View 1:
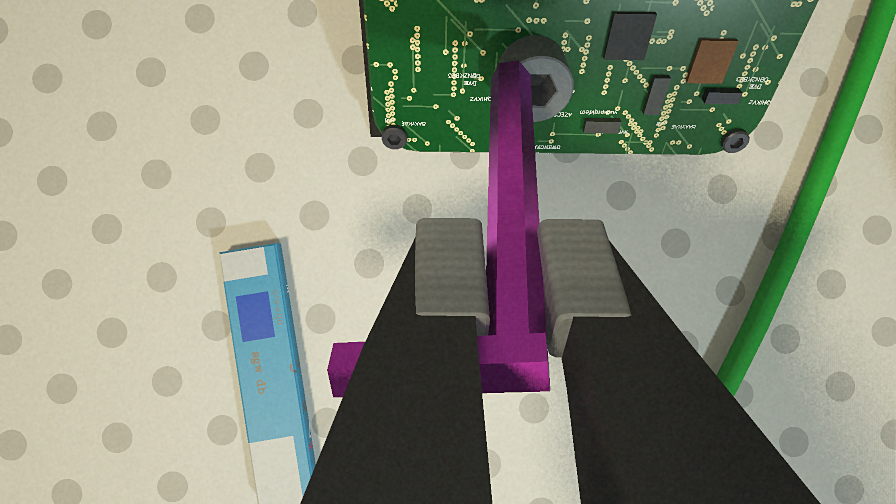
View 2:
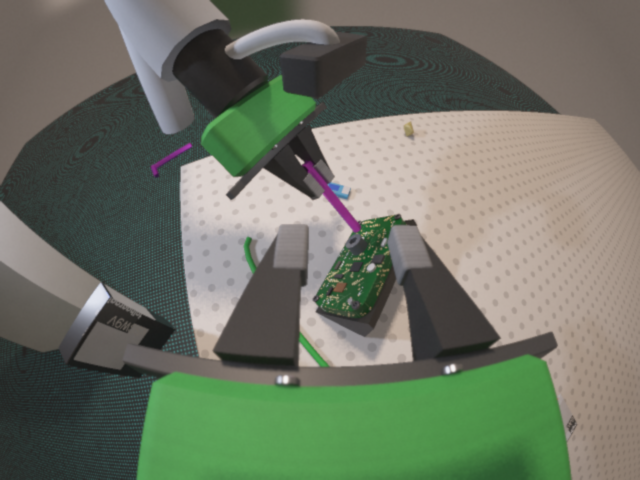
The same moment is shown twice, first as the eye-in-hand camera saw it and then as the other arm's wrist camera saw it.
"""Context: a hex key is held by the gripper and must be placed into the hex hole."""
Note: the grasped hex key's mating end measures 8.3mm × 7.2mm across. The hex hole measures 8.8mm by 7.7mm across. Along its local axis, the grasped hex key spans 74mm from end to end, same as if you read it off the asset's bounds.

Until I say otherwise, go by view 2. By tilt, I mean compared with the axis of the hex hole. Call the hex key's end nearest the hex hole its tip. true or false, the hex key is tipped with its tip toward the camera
true

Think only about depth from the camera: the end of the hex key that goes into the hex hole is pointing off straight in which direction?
Toward the camera

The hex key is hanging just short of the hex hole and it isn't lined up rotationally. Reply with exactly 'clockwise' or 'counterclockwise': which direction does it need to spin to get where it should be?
clockwise

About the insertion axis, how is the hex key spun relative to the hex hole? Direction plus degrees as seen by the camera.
CCW 12°
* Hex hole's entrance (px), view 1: [537, 91]
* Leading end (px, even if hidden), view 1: [510, 75]
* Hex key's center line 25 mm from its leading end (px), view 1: [511, 149]
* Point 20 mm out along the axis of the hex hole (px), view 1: [550, 140]
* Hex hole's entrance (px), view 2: [352, 240]
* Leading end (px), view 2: [358, 229]
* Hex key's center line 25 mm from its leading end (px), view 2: [340, 208]
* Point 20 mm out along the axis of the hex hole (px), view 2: [339, 224]
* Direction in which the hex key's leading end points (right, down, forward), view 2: [0.63, 0.70, 0.33]
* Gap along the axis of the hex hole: 5 mm
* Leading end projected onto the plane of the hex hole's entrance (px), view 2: [361, 233]
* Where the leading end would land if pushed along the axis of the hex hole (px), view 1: [508, 65]
